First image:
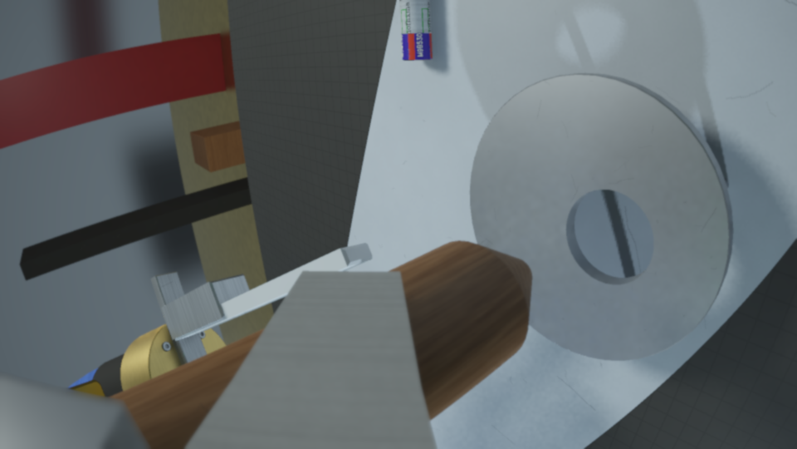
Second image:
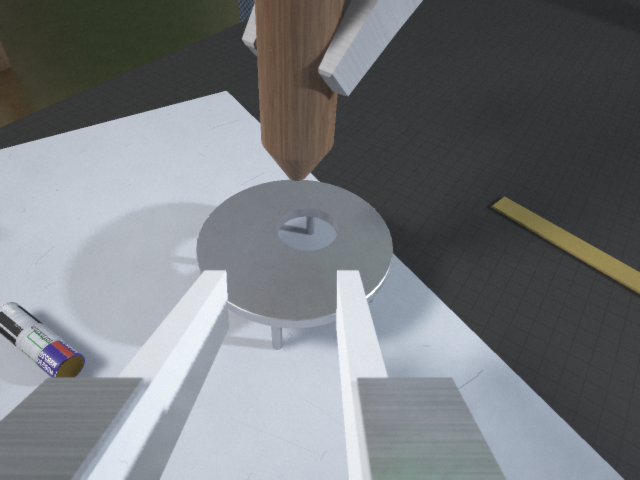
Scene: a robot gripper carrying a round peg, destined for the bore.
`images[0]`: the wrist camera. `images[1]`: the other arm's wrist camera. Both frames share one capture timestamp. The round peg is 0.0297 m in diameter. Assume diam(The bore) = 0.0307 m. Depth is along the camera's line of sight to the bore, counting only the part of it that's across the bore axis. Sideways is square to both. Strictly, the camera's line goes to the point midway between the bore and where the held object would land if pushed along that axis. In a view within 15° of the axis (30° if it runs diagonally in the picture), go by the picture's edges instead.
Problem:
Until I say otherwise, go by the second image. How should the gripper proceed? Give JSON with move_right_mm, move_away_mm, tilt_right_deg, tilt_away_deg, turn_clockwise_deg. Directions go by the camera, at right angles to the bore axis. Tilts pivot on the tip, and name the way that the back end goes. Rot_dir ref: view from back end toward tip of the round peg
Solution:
{"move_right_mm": 5.2, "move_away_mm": 5.7, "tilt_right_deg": -1, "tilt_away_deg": -1, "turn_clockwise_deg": 0}
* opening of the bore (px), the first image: (608, 238)
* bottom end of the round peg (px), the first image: (518, 273)
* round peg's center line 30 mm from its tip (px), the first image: (436, 326)
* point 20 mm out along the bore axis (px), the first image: (578, 261)
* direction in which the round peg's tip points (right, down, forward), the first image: [0.74, -0.30, 0.60]
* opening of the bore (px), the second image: (307, 228)
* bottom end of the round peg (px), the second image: (297, 175)
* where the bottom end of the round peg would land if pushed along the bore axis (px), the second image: (297, 236)
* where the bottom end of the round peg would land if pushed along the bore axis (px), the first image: (587, 228)
